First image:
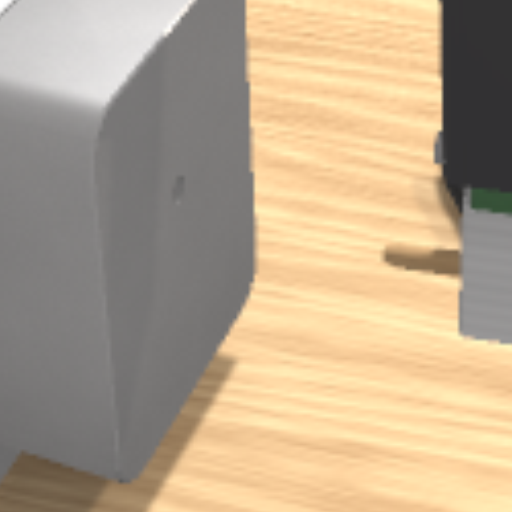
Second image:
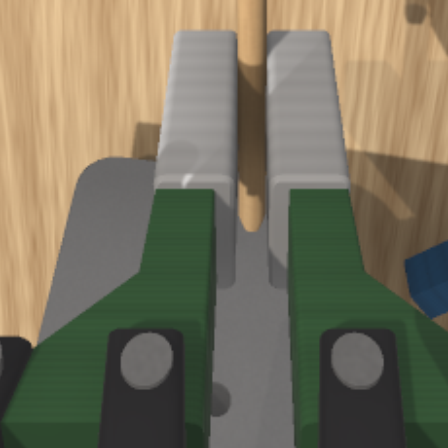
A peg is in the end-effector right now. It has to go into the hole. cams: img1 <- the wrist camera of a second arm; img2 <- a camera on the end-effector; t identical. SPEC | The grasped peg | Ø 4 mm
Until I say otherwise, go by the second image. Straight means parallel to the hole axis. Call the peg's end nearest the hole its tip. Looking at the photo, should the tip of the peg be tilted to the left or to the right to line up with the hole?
To the left.

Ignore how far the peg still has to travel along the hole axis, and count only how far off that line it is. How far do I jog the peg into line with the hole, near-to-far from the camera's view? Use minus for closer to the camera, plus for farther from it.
-2 mm

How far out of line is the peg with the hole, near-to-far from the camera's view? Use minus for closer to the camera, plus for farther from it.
+2 mm

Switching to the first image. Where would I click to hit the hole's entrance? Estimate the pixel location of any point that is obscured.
(178, 190)

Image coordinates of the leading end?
(384, 253)

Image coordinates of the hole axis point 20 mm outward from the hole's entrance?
(287, 218)

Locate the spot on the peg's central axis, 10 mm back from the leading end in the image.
(445, 262)

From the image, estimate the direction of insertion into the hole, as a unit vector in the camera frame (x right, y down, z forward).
[-0.91, -0.15, 0.38]

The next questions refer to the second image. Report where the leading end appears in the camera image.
(252, 224)

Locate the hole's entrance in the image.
(215, 399)

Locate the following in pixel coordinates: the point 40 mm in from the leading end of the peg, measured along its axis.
(252, 2)

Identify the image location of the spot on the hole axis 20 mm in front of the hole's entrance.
(234, 316)

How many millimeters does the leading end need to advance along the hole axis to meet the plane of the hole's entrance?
37 mm

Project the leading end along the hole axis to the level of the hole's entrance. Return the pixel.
(215, 384)

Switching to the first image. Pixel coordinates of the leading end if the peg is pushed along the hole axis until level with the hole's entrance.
(179, 200)

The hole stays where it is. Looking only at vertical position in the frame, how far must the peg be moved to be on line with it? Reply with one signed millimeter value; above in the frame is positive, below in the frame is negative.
+2 mm

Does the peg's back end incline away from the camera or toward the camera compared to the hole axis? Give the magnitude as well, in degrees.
Away, 8°
